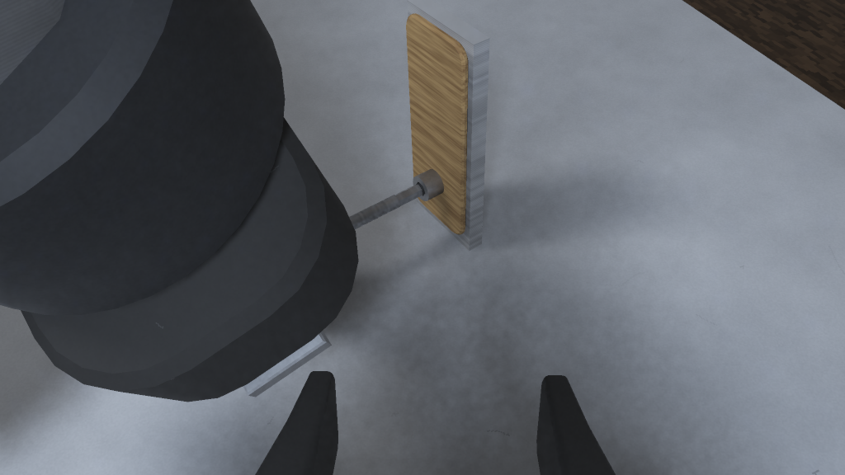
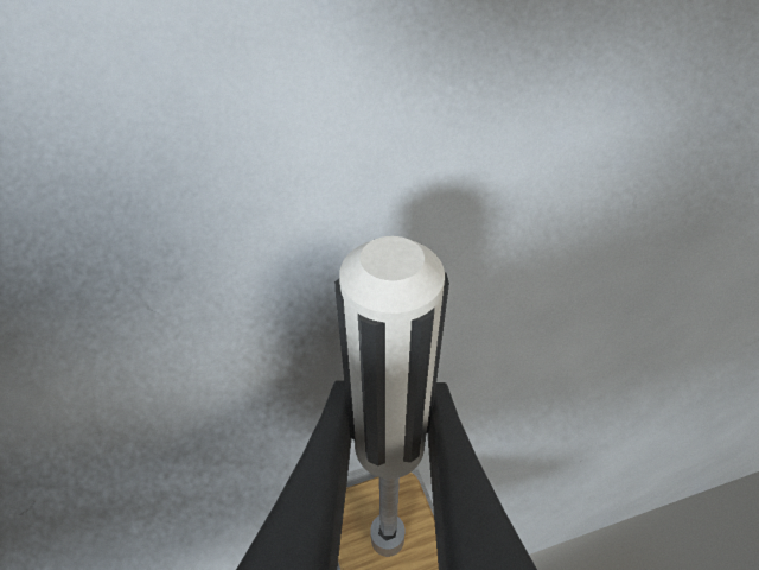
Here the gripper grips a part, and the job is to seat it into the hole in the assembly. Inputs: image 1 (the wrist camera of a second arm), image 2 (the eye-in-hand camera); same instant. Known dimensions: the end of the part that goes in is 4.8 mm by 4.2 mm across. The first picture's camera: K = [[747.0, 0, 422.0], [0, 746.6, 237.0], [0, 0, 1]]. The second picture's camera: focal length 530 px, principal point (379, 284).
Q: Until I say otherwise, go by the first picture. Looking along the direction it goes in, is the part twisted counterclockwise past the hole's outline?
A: No.
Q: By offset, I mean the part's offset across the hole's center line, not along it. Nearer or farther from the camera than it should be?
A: farther
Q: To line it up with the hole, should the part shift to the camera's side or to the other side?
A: the camera's side
